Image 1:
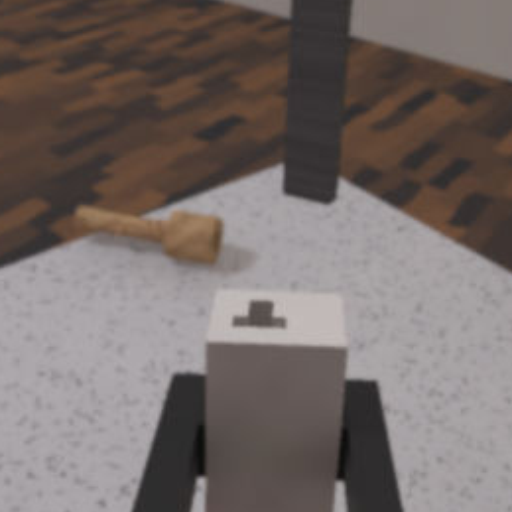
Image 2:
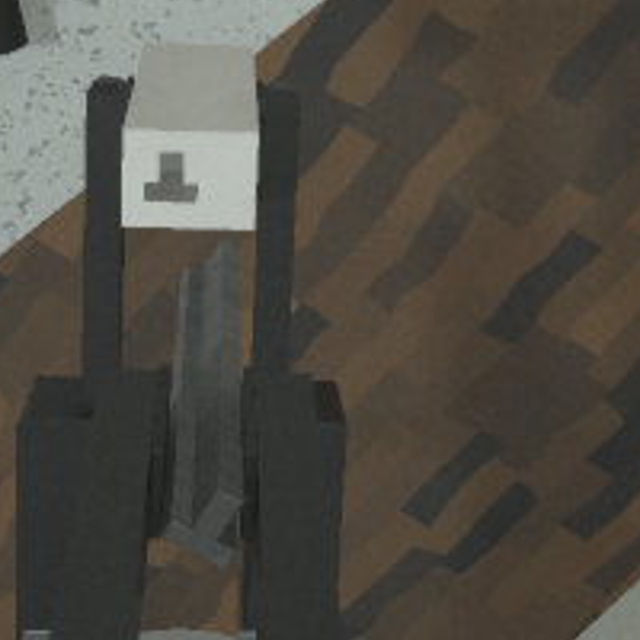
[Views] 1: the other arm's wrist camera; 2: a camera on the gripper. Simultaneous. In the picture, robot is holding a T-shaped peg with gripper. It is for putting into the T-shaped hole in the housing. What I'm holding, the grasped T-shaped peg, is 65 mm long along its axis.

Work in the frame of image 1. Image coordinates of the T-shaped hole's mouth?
(260, 313)

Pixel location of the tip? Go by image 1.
(317, 192)

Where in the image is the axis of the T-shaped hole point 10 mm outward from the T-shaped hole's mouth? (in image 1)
(262, 259)

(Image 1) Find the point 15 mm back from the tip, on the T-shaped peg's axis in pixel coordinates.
(324, 95)

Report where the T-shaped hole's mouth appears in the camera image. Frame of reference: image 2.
(171, 177)

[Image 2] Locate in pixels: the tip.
(217, 263)

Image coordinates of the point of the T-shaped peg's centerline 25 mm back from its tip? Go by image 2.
(215, 342)

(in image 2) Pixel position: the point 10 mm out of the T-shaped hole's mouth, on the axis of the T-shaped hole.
(168, 199)

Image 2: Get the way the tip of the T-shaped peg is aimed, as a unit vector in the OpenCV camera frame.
[-0.06, -0.30, 0.95]

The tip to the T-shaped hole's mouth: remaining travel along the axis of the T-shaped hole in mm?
23.9 mm

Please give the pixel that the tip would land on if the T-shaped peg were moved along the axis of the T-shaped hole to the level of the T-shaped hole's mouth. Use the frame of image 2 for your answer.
(218, 204)

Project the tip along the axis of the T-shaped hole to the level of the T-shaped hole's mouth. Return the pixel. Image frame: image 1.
(308, 329)

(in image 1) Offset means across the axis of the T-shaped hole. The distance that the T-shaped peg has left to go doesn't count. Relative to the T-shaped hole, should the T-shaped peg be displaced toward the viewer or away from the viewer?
Away from the viewer

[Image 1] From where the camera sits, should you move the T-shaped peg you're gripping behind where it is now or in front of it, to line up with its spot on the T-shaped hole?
Behind

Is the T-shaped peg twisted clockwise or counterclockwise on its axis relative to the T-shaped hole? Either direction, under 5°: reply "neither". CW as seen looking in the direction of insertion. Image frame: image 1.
clockwise

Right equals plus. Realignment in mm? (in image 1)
-8.1 mm

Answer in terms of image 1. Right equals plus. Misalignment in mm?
8.1 mm

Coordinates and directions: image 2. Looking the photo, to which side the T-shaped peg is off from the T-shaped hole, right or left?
Right

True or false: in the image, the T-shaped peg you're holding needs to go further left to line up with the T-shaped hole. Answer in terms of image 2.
True

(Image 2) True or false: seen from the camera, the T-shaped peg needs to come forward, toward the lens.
True
